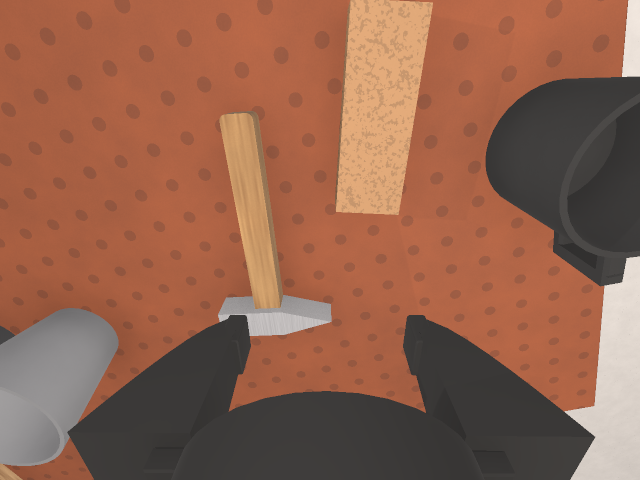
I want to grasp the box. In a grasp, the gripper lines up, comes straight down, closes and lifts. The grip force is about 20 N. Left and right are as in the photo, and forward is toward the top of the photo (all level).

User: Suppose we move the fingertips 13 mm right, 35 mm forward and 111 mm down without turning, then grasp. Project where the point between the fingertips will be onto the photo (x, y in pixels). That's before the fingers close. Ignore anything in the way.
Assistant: (345, 178)

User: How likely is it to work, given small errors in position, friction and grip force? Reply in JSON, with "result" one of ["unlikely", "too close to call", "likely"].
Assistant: {"result": "unlikely"}

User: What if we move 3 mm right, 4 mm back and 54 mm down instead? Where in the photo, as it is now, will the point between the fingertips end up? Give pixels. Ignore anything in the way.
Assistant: (331, 269)

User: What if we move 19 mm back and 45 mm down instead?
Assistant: (326, 302)

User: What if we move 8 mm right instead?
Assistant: (346, 331)

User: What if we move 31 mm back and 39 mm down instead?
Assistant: (325, 325)
